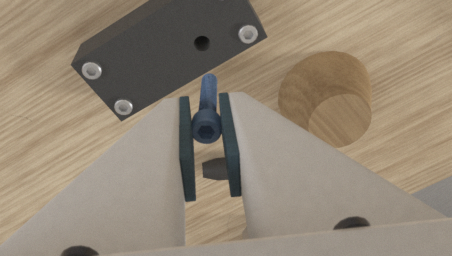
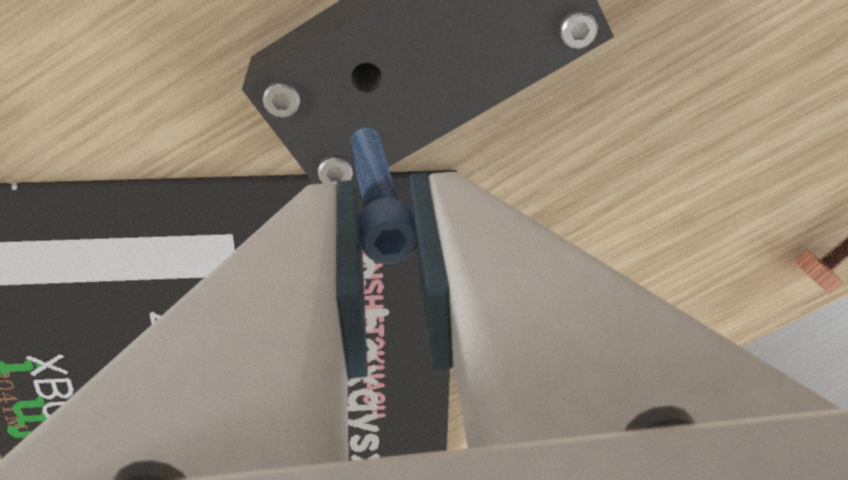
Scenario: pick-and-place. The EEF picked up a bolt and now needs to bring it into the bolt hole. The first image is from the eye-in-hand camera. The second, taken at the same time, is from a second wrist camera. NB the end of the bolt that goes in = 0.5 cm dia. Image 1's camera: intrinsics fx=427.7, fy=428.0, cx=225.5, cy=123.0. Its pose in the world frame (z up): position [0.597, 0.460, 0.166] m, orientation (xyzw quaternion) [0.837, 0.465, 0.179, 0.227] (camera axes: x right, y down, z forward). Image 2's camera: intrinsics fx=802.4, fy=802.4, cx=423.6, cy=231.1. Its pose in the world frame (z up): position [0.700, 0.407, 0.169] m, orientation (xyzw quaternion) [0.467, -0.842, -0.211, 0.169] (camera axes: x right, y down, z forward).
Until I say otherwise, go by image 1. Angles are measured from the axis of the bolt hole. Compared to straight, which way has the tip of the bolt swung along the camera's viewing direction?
Away from the camera
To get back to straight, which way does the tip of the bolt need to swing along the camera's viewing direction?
Toward the camera
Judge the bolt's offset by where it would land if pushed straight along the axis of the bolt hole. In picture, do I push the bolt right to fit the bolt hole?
No
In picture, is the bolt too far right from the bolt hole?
Yes
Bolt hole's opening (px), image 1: [202, 43]
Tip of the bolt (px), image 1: [209, 80]
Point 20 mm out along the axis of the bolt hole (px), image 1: [204, 67]
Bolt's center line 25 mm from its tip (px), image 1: [206, 122]
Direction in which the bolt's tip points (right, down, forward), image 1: [0.00, -0.52, 0.86]
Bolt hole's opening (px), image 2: [366, 77]
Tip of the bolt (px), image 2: [365, 140]
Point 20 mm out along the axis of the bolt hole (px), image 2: [369, 118]
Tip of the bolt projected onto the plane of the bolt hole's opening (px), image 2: [361, 78]
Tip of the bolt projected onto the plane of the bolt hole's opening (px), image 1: [204, 43]
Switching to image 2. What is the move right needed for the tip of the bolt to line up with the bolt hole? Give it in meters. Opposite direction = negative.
0.001
